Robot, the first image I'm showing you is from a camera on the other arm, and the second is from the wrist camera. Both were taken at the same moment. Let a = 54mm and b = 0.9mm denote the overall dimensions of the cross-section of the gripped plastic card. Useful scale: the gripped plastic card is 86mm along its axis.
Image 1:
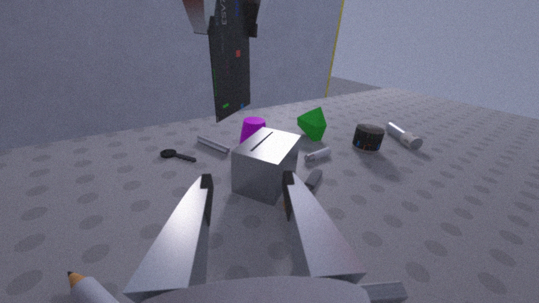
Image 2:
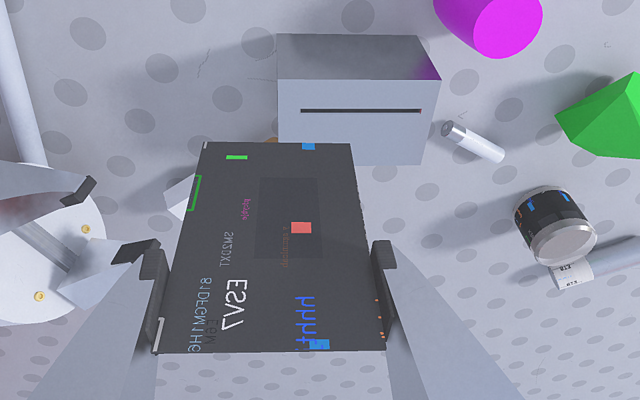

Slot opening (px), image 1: (262, 140)
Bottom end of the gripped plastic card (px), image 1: (235, 112)
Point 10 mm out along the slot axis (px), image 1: (263, 131)
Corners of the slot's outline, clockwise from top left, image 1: (250, 150), (271, 131), (273, 131), (252, 151)
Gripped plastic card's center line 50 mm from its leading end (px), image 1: (232, 47)
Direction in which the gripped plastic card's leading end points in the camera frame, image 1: [-0.02, 0.88, 0.48]
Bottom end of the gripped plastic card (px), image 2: (277, 143)
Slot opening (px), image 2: (361, 111)
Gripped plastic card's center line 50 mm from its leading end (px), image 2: (274, 239)
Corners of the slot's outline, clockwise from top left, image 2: (301, 109), (419, 109), (418, 113), (301, 113)
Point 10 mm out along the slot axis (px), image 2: (364, 123)
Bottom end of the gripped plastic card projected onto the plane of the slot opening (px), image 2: (276, 90)
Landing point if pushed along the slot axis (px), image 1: (235, 153)

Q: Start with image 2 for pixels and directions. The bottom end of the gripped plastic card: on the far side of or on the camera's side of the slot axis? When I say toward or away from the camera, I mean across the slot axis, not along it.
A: Camera's side

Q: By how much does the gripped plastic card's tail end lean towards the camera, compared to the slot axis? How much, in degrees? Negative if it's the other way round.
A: 2

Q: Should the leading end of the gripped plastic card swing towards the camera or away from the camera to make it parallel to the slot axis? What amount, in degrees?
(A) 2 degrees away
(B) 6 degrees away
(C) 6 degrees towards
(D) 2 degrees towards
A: D

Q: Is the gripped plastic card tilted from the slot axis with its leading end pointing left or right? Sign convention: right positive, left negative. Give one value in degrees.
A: 2
